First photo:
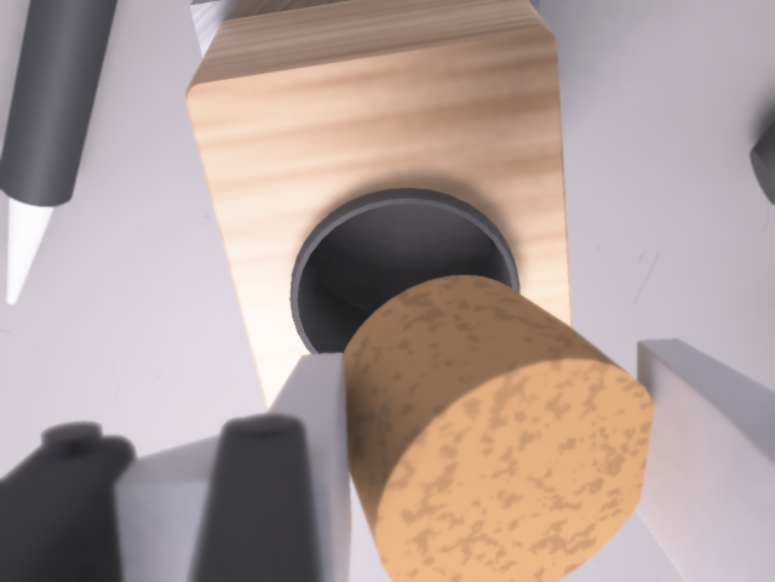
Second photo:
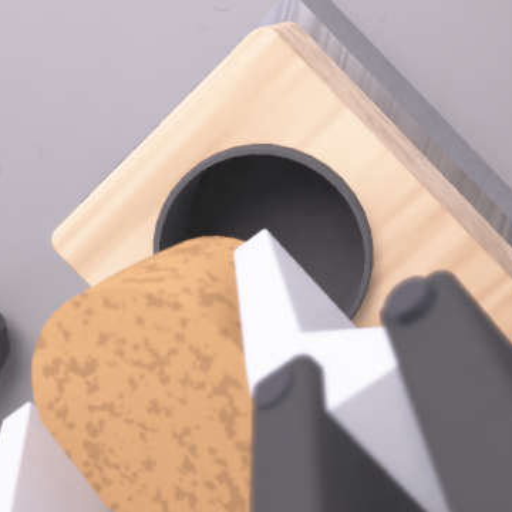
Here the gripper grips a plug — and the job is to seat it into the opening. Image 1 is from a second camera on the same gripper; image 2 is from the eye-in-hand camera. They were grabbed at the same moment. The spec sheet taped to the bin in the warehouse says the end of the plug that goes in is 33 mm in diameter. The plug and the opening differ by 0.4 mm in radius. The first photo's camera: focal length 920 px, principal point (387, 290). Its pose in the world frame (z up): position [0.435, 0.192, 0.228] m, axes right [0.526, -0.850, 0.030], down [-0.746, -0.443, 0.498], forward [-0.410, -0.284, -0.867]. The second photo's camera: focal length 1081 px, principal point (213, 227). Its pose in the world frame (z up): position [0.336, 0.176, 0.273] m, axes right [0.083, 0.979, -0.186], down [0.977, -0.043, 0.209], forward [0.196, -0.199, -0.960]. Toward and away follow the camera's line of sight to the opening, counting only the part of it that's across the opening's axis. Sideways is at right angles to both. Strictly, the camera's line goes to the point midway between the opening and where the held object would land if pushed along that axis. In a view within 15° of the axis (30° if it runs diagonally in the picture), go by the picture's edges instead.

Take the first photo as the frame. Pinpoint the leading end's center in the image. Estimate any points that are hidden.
(439, 373)
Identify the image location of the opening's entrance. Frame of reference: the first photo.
(405, 302)
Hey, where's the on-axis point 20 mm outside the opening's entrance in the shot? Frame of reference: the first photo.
(412, 375)
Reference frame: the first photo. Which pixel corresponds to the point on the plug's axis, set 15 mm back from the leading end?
(490, 444)
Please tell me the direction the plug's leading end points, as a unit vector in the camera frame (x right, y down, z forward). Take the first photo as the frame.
[-0.35, -0.48, 0.80]
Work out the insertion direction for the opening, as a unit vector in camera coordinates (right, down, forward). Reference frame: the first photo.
[-0.03, -0.50, 0.87]
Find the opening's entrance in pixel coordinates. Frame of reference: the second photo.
(260, 256)
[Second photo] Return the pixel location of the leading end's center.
(231, 332)
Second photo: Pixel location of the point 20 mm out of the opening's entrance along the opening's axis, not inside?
(240, 289)
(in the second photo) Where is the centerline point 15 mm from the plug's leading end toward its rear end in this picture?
(182, 383)
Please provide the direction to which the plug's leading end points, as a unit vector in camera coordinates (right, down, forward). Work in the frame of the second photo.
[0.44, -0.36, 0.82]
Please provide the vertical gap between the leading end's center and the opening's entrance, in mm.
25.0
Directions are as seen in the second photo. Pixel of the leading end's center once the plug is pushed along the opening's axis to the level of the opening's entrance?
(257, 286)
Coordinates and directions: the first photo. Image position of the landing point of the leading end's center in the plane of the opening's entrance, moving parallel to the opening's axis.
(426, 280)
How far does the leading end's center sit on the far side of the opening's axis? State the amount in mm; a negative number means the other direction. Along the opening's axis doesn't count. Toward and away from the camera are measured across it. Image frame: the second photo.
4.6
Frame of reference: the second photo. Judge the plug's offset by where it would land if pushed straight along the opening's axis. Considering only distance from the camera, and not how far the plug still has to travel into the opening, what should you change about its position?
Move it closer to the camera
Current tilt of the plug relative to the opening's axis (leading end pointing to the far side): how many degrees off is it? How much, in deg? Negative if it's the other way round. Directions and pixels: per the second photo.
-17
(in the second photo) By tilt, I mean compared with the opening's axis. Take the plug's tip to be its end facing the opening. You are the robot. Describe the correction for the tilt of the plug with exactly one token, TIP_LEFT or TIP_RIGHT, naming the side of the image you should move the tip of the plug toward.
TIP_LEFT
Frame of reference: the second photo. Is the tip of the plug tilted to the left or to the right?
The tip is tilted to the right.
